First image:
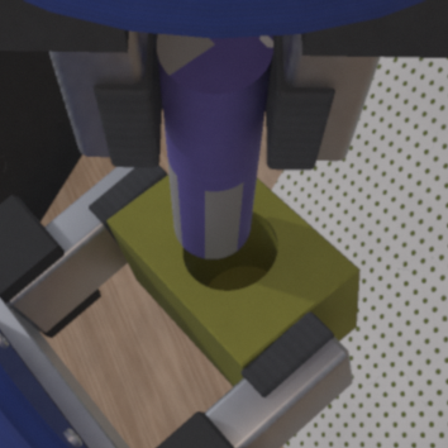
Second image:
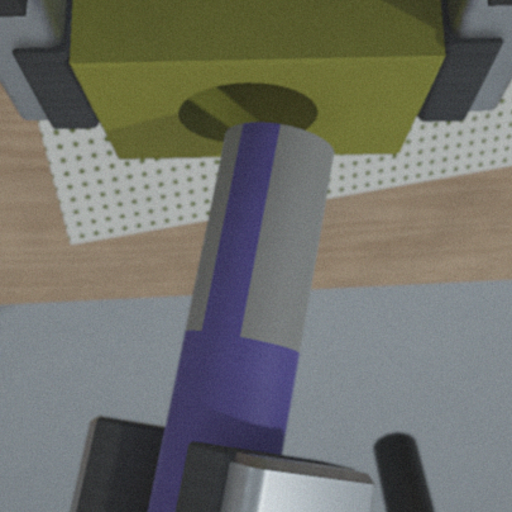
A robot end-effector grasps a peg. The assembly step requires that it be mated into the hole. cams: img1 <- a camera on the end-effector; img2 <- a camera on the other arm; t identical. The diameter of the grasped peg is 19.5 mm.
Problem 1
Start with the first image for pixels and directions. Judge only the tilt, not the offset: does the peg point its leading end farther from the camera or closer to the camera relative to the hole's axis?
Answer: farther

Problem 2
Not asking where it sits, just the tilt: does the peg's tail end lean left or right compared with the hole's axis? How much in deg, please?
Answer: 7.1° right

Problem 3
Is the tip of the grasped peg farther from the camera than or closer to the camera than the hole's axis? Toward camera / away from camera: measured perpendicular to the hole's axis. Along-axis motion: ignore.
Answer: farther

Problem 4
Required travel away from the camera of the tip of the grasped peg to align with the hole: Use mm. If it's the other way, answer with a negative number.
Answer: -4.7

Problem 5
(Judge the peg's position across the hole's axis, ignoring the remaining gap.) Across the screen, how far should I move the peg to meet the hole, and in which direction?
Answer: 2.8 mm to the right
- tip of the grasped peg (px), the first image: (212, 223)
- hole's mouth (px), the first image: (230, 248)
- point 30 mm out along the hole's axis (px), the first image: (212, 178)
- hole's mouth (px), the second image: (248, 116)
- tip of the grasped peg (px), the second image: (279, 145)
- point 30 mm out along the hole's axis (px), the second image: (250, 280)
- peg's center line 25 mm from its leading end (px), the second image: (253, 283)
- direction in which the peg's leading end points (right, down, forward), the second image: [0.18, -0.96, 0.20]
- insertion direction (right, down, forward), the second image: [-0.01, -0.97, 0.24]
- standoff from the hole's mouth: 6.0 mm
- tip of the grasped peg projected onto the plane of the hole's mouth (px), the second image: (278, 114)
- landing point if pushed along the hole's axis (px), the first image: (215, 236)

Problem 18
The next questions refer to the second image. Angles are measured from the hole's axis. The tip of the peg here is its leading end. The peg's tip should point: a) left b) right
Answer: a

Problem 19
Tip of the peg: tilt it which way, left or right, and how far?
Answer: 11.5° to the left
